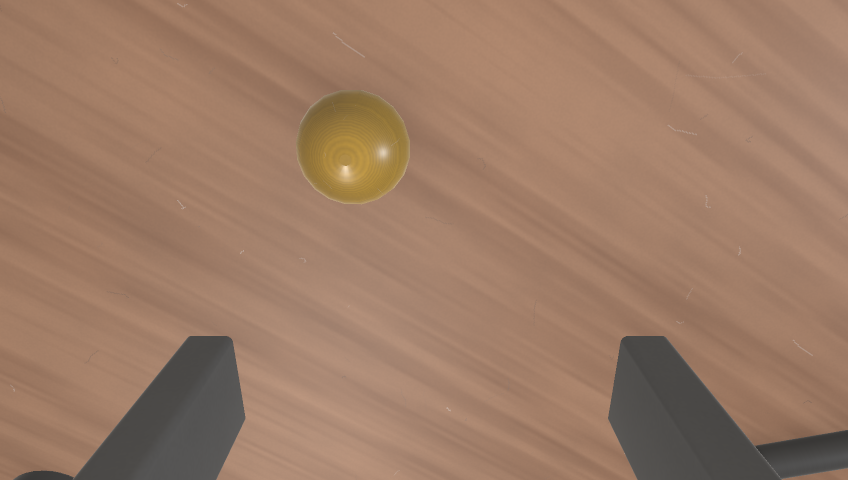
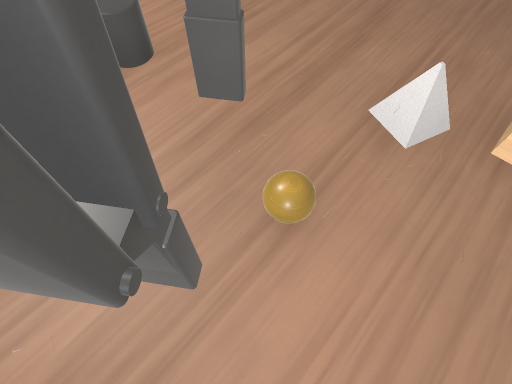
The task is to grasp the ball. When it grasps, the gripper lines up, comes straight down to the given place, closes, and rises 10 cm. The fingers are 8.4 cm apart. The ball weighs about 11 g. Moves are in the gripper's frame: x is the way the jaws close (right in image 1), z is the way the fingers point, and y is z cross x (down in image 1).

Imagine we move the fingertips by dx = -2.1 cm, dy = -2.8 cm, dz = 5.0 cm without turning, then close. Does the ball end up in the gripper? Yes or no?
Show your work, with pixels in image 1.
Open fingertips: (215, 195) and (498, 195)
Their height above the table: 1.7 cm
Way in: clear.
The fingers overlap it by 1.5 cm from their tips.
Width at the pads: 3.0 cm
Once gripped, the pads press on it about 20° from head-on.
Weight: about 11 g
Center of mass: (353, 147), 1.0 cm horizontally from the middle of where it's gripped
The pads can hold that.
Answer: Yes

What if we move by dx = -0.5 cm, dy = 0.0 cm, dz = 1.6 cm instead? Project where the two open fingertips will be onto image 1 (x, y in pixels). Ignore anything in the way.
(243, 340) and (573, 340)

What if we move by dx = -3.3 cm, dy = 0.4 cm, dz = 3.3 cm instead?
(165, 321) and (456, 321)

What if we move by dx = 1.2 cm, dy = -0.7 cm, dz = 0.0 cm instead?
(289, 352) and (673, 352)
